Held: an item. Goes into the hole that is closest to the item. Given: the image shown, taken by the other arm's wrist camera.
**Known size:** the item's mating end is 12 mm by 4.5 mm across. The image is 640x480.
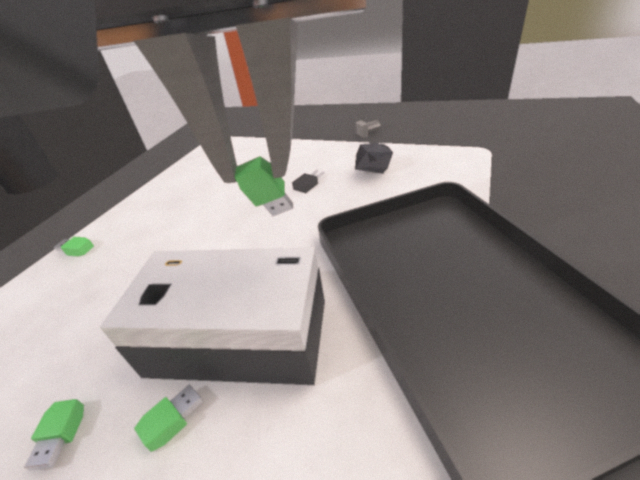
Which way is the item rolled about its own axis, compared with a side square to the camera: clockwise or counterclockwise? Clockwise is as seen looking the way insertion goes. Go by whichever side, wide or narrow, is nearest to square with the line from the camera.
Clockwise
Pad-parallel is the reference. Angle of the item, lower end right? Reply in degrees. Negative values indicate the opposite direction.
18
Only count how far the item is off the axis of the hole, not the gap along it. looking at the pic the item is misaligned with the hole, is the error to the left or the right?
to the right
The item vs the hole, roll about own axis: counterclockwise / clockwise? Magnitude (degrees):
6 deg counterclockwise
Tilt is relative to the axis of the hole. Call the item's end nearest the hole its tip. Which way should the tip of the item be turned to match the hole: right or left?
Left
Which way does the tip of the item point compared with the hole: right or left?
Right
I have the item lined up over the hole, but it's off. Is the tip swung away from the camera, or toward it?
Away from the camera.
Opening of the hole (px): (288, 260)
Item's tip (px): (283, 210)
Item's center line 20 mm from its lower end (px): (261, 183)
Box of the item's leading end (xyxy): [272, 202, 293, 217]
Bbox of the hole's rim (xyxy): [276, 257, 299, 264]
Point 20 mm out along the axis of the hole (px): (281, 232)
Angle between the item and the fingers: 29 deg
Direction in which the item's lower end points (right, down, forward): [0.42, 0.55, 0.72]
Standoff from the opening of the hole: 32.7 mm
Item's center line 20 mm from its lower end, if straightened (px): (274, 174)
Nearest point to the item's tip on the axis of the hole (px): (276, 212)
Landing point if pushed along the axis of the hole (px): (294, 257)
